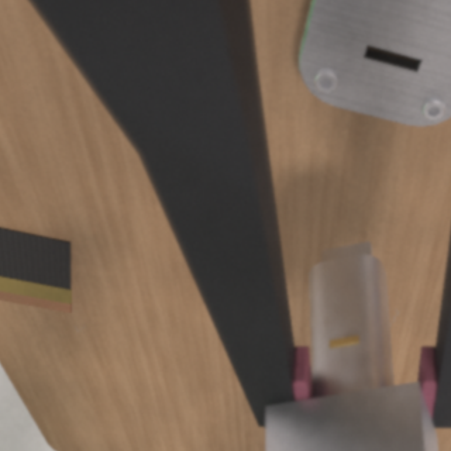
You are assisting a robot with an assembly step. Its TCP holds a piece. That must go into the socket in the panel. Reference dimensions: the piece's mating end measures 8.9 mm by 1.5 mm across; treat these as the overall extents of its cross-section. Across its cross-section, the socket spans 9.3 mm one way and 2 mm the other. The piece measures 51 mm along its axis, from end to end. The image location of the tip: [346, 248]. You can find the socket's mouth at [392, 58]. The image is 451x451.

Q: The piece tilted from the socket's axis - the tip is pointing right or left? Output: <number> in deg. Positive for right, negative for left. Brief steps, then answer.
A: Tip at [346, 248]
30 mm back along its center line: [353, 397]
If it were straight, that would be at [345, 396]
The difference has a component of 8.9 px right
At about 6.25 px/mm, that's 8.9 / 6.25 = 1.4 mm
Its rear end leans asin(1.4 / 30) = 3° that way, so its tip points left
So: -3

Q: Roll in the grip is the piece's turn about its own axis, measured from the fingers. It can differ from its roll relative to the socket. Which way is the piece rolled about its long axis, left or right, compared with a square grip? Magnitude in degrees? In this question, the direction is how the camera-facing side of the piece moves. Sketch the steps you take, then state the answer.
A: Across its tip, its midline runs from [323, 253] to [370, 243]
Square in the fingers, that would run from [322, 249] to [370, 247]
So it's rolled about 13° left
So: left, 13 degrees

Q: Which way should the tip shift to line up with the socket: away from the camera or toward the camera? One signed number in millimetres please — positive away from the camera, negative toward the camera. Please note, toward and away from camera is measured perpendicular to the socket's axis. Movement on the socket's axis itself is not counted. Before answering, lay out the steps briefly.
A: Tip at [346, 248], socket at [392, 58]
Gap along the axis ≈ 26.4 mm
Pushed straight in, it lands at [348, 137]
Its miss has a component of 78.1 px away from the camera
Scale that way ≈ 4.77 px/mm
Offset = 78.1 / 4.77 = 16.4 mm
So: -16.4

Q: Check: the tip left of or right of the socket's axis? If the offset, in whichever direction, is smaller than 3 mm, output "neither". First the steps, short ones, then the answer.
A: Tip at [346, 248], socket at [392, 58]
Gap along the axis ≈ 26.4 mm
Pushed straight in, it lands at [348, 137]
Its miss has a component of 44.9 px left
Scale that way ≈ 5.58 px/mm
Offset = 44.9 / 5.58 = 8.0 mm
So: left

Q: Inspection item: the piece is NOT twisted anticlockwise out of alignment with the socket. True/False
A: False

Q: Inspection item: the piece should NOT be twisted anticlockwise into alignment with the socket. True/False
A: True

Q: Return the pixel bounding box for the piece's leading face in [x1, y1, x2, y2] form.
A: [322, 241, 371, 255]

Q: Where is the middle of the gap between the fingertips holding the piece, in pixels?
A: [365, 413]

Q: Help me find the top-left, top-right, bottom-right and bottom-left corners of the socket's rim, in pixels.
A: [368, 46], [420, 60], [416, 70], [364, 56]

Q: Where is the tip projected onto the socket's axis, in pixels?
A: [395, 176]

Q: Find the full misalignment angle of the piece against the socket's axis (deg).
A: 3 degrees
